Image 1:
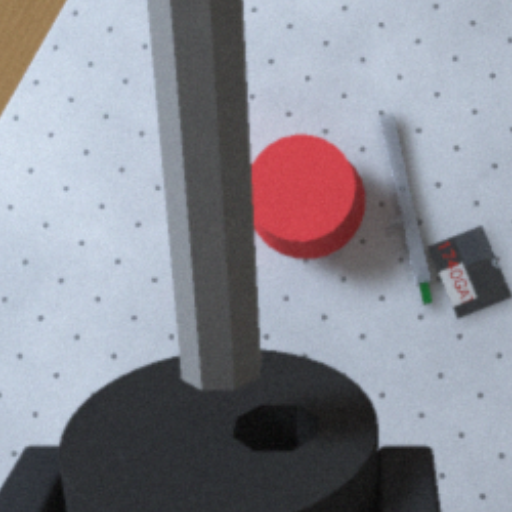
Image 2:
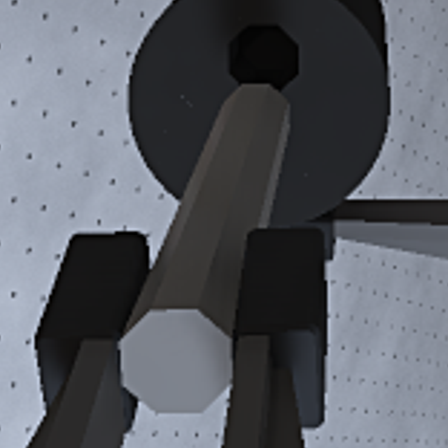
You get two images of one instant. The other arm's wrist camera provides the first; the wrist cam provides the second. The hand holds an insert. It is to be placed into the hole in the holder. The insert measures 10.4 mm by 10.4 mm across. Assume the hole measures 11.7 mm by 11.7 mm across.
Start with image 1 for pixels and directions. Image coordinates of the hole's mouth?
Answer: (276, 427)

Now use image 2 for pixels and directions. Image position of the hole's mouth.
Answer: (263, 59)

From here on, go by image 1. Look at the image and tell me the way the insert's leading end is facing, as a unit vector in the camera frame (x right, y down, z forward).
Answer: [0.00, 0.92, 0.40]

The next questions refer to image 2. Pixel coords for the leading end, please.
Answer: (256, 115)

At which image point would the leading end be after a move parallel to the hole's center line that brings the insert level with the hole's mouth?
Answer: (261, 100)

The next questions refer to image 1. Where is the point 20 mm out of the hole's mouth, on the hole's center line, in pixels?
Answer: (270, 298)

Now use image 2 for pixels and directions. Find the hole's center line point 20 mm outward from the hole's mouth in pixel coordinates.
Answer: (252, 89)

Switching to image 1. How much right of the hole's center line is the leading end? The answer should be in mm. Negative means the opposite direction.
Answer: -7.0

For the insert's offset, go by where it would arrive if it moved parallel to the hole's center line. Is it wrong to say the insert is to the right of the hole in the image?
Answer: Yes

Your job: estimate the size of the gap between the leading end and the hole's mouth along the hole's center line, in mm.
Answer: 9.0 mm

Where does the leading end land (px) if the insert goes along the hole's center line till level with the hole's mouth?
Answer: (226, 425)

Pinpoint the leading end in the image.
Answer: (222, 369)

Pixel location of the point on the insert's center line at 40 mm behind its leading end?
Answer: (201, 76)

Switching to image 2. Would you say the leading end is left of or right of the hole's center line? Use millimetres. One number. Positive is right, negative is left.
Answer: -0.5
